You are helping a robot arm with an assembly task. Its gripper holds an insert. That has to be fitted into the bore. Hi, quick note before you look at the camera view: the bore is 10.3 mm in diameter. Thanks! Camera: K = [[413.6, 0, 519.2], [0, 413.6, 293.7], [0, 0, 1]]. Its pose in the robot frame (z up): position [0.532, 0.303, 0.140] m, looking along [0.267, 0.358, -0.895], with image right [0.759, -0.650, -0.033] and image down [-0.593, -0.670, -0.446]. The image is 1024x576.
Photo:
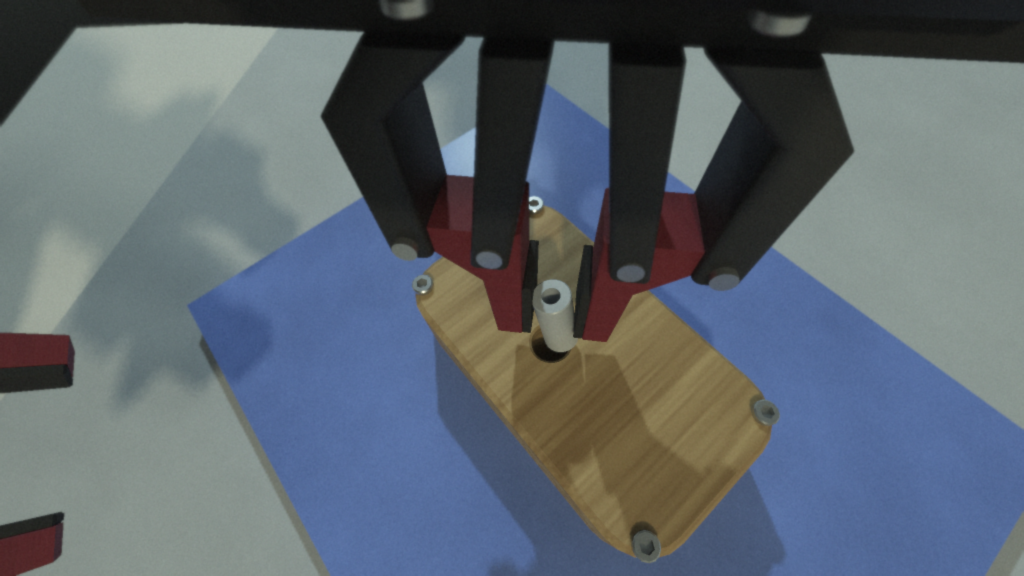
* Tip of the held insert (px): (561, 336)
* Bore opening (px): (550, 342)
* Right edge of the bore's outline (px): (569, 344)
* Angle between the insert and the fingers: 11°
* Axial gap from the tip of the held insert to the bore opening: 3.5 mm
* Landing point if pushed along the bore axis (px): (560, 340)

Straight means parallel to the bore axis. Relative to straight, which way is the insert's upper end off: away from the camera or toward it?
Its upper end is off away from the camera.

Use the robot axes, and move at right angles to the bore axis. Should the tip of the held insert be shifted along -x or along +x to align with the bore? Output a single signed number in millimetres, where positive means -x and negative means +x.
2.2

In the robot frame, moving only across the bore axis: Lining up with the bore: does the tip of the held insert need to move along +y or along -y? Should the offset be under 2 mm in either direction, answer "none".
none

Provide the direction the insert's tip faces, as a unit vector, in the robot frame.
[0.07, -0.16, -0.98]

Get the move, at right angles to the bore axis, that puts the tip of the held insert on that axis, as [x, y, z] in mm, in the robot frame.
[-2.2, 1.5, 0.0]

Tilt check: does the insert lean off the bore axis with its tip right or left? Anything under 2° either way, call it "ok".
Right

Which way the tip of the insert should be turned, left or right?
It should be turned to the left.

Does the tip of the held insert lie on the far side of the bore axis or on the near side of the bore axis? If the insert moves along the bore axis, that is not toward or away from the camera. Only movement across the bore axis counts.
Far side
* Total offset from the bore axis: 2.6 mm
